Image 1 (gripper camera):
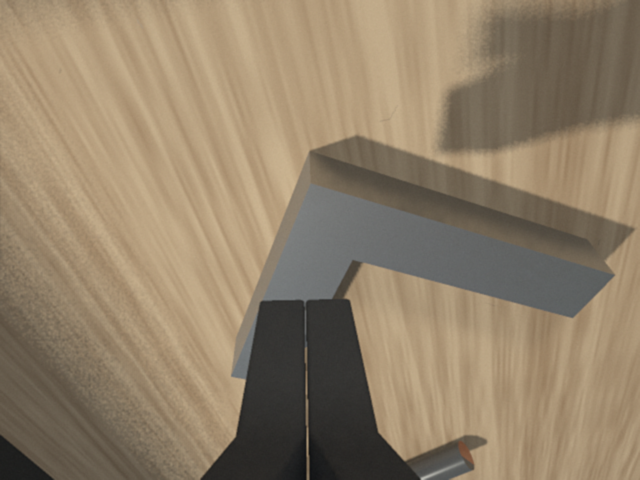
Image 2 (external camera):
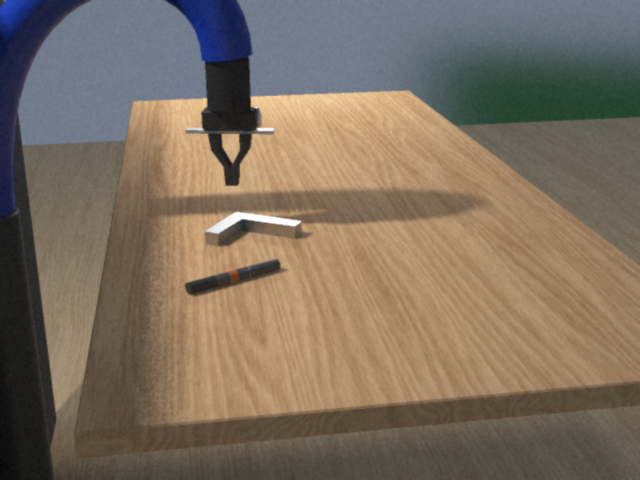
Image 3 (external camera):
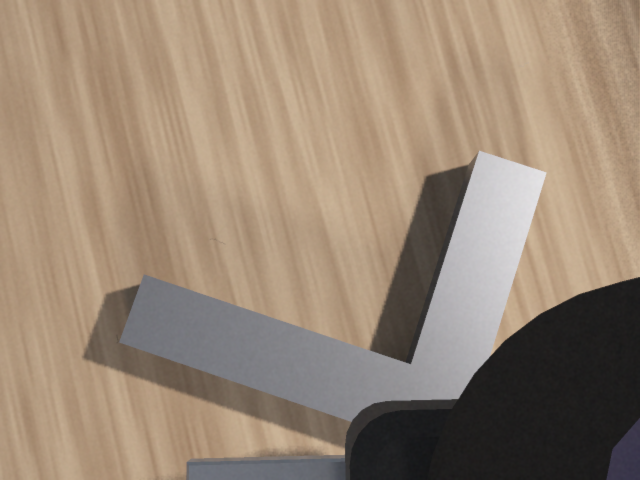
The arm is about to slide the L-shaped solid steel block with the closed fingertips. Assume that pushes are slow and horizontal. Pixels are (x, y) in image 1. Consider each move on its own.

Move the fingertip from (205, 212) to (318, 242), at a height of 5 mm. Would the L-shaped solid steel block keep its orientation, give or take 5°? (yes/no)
yes

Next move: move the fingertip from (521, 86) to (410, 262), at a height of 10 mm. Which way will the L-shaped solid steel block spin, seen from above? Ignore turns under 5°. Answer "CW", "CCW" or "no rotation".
CW

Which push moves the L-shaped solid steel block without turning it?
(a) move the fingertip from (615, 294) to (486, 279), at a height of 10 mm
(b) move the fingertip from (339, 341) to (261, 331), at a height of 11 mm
(a)
